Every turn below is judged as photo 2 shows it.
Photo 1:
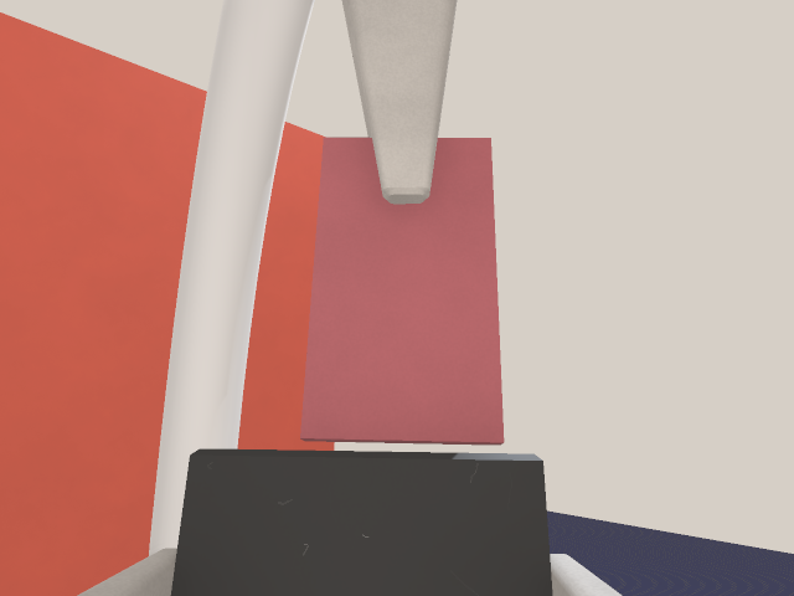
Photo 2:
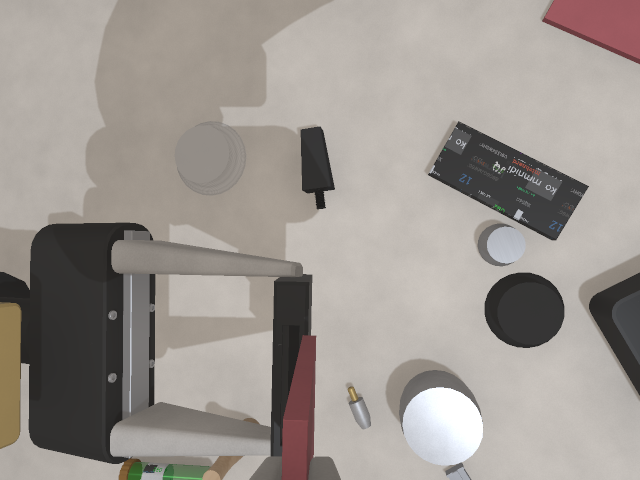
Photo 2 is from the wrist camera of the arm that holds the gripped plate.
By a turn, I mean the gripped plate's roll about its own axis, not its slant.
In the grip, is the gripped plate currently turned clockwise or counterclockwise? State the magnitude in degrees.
clockwise, 2°
